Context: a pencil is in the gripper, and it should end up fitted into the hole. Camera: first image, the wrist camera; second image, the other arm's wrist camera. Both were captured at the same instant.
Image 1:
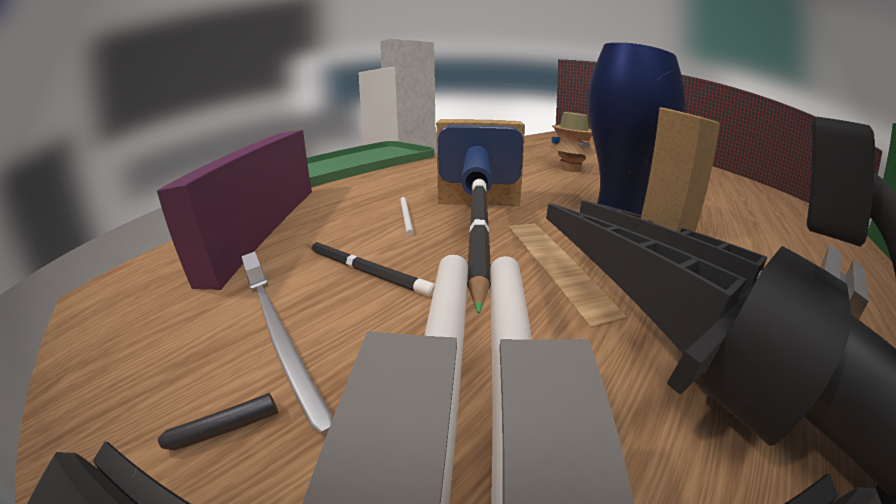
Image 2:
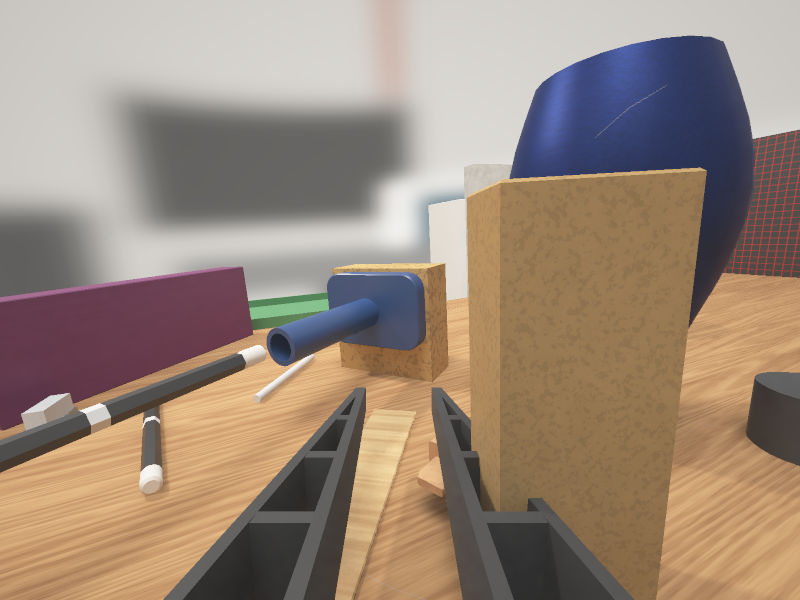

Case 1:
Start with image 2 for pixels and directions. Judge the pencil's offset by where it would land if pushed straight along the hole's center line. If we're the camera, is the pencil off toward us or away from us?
toward us
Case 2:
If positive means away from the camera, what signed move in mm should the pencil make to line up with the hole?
+1.8 mm
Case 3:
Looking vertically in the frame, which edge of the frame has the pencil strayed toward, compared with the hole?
The top edge
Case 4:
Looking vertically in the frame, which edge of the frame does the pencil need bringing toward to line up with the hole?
The bottom edge
